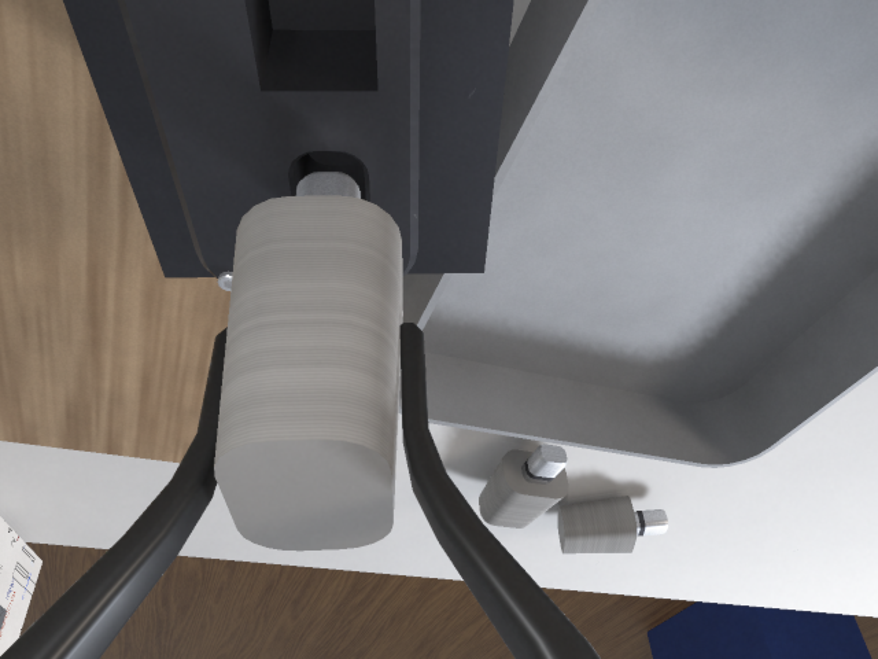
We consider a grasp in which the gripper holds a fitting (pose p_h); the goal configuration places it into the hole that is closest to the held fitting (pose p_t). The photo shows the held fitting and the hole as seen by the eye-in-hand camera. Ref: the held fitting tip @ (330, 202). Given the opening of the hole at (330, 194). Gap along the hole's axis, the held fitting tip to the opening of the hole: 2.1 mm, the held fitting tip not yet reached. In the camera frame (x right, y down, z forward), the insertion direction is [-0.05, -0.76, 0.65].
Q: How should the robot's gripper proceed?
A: It's lined up and straight, so push it straight in.

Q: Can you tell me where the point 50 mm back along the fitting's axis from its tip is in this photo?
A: (313, 455)

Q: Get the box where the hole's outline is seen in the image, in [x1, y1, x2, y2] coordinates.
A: [293, 154, 366, 229]

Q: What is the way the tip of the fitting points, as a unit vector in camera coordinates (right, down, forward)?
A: [-0.05, -0.76, 0.65]

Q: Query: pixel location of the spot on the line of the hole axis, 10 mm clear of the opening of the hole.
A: (328, 232)

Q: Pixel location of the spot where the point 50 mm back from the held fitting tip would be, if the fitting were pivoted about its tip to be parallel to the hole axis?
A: (313, 455)

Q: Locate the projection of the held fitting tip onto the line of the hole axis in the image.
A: (330, 201)

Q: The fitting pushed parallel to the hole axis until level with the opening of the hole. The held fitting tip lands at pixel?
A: (331, 194)

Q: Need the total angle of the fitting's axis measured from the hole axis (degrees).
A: 0 deg
